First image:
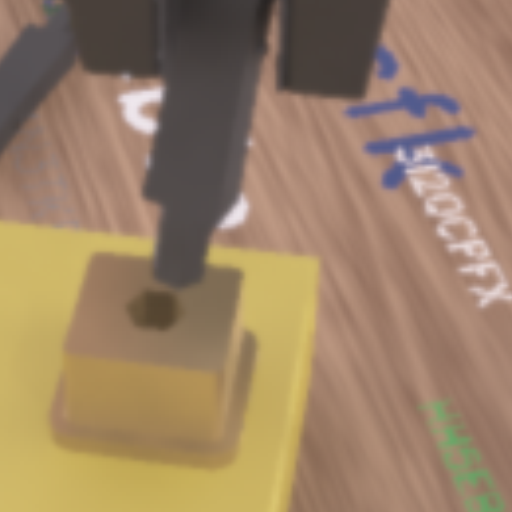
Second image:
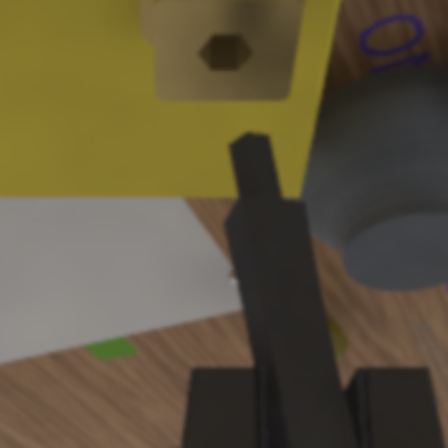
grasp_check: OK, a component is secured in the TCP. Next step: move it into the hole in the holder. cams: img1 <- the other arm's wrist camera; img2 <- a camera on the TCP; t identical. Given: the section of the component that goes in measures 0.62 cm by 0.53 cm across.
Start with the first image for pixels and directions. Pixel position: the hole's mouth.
x=155, y=310
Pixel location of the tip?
x=176, y=271
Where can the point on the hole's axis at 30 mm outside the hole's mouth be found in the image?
x=155, y=97
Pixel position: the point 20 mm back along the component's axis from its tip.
x=203, y=126
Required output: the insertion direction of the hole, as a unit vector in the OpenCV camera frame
[0.05, 0.78, 0.62]
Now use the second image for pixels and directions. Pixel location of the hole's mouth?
x=225, y=53
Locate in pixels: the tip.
x=250, y=146
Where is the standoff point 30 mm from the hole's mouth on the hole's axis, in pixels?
x=231, y=254
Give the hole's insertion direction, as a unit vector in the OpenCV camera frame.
[0.00, -0.92, 0.39]
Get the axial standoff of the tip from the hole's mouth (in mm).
11
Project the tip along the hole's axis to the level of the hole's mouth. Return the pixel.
x=247, y=80
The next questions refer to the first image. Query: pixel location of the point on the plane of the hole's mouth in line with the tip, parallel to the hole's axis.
x=175, y=343
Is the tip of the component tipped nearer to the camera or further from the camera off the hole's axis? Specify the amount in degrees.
1 deg further
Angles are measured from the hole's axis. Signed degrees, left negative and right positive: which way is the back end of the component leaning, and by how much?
+7°
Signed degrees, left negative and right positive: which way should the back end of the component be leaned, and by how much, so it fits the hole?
-7°
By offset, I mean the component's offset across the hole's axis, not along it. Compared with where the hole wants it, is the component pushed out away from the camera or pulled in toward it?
Pulled in
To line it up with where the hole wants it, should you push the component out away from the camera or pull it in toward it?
Push out
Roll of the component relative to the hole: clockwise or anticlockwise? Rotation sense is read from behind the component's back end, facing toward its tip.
Clockwise
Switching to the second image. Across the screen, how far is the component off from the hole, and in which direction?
3 mm to the right
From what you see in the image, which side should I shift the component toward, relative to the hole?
The left
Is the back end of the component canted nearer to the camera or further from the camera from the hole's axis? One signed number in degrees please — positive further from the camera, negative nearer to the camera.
0
